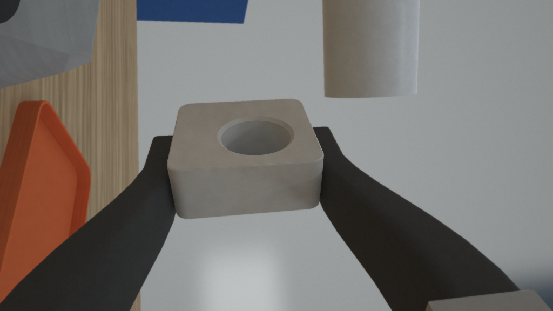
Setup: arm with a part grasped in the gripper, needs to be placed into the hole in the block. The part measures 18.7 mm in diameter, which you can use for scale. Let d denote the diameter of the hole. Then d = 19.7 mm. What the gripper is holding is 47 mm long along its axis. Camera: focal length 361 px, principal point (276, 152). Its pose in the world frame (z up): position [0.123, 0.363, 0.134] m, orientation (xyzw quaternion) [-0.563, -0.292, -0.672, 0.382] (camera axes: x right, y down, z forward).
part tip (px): (369, 94)
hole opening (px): (255, 133)
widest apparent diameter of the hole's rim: 70 px
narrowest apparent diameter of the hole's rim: 35 px
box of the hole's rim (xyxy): [221, 117, 290, 153]
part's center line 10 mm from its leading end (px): (369, 45)
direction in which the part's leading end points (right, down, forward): [0.05, 0.98, 0.21]
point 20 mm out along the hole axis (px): (254, 65)
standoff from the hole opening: 20 mm
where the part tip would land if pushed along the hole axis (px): (356, 172)
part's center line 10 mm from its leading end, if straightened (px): (376, 47)

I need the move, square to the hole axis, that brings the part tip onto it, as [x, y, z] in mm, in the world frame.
[1.5, 22.4, -21.3]

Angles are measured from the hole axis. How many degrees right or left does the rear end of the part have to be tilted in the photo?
5° right.

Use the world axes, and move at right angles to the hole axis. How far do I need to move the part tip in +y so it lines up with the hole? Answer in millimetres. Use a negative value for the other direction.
22

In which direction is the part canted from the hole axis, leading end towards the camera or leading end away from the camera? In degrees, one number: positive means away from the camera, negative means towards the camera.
-21

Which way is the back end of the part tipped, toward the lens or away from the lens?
Away from the lens

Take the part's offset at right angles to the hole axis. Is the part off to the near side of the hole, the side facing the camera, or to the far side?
near

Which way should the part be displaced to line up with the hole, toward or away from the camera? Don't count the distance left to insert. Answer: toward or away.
away

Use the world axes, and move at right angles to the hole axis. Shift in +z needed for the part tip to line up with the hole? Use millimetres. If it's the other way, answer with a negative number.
-21
